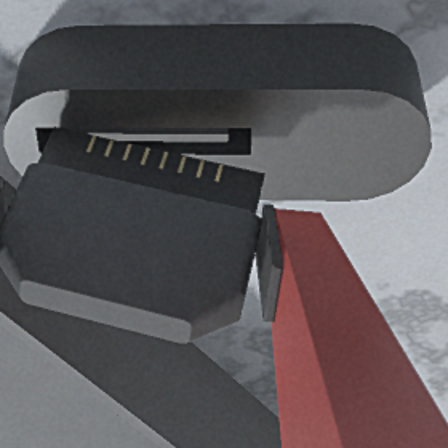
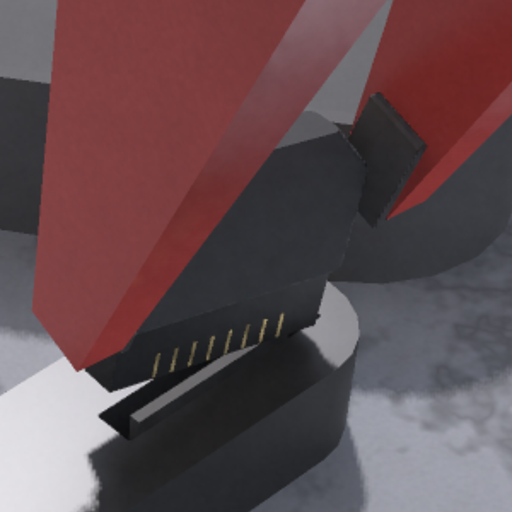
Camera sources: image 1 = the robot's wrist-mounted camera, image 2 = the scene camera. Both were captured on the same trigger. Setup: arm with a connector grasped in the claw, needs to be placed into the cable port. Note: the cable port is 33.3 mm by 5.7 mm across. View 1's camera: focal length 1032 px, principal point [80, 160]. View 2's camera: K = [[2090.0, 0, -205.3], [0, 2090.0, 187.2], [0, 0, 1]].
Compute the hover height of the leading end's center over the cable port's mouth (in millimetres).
4 mm

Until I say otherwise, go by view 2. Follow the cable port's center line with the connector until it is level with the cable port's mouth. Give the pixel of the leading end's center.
[199, 374]

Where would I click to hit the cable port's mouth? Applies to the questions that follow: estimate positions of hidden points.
[211, 364]

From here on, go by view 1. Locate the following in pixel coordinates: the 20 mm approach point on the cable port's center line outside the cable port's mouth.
[134, 236]

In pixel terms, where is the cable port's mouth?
[142, 141]

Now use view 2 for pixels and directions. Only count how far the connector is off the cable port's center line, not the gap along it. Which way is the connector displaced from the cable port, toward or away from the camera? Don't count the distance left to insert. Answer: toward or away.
toward

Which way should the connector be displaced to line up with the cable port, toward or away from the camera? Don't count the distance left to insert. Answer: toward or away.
away

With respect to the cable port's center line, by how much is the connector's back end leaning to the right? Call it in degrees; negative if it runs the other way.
+7

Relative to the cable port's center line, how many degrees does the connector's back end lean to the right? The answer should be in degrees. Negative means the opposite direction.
+7

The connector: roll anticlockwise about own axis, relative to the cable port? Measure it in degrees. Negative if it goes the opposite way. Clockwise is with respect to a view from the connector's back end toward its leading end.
-6

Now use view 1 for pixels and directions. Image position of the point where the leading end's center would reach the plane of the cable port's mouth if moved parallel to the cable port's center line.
[158, 139]

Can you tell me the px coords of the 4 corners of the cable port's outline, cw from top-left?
[35, 126], [252, 128], [251, 155], [39, 153]

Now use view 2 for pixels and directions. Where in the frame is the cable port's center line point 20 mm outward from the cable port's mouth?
[222, 242]

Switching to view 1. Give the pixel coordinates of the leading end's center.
[156, 159]

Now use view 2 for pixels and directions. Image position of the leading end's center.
[201, 348]

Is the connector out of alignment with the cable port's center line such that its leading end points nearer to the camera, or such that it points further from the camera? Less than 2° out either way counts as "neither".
nearer

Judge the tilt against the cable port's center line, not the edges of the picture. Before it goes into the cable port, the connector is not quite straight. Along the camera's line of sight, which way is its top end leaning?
Away from the camera

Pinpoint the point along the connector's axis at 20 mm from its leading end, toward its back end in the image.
[235, 210]

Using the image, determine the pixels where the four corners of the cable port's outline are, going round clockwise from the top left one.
[96, 415], [288, 293], [322, 316], [129, 441]

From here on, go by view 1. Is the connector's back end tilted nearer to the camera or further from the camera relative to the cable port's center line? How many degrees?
further, 1°

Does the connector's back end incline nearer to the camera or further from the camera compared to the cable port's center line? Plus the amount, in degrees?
further, 1°
